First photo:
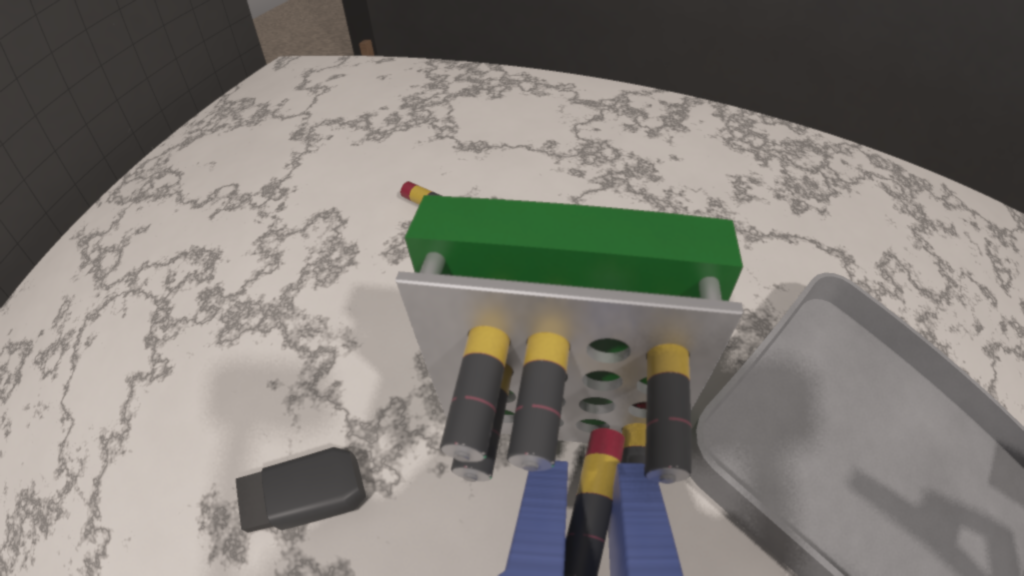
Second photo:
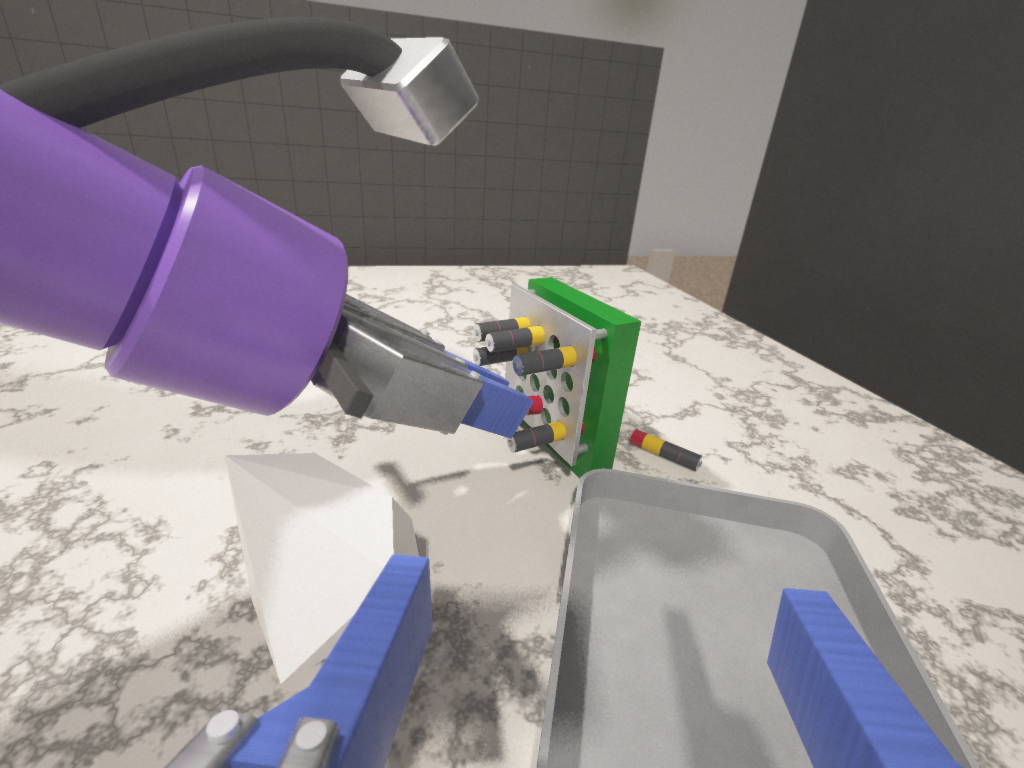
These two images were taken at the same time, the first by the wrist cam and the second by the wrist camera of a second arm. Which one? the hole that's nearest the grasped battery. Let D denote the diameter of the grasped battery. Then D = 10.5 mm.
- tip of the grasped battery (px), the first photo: [607, 435]
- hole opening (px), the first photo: [597, 405]
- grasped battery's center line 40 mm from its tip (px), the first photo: [579, 566]
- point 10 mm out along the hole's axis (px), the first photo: [594, 436]
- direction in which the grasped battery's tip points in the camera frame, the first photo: [0.27, -0.70, 0.66]
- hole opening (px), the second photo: [548, 394]
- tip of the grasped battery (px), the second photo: [539, 404]
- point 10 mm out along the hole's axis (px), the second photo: [533, 397]
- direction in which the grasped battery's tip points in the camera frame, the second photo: [0.91, -0.07, 0.40]
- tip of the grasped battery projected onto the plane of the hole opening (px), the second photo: [551, 401]
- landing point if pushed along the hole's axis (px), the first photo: [609, 410]
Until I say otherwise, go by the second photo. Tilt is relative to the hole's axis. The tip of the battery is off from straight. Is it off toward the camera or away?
toward
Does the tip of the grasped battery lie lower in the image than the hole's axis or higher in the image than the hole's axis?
lower
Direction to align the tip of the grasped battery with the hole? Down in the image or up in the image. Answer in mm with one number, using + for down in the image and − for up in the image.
-4.4
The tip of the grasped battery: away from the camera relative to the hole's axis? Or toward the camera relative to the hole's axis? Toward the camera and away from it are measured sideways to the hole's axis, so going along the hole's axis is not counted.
toward
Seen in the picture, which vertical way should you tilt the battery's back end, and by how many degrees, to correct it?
Down, 6°
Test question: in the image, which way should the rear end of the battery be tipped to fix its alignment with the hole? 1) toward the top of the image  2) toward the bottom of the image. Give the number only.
2
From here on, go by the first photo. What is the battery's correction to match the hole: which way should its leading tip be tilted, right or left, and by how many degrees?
Left, 6 degrees
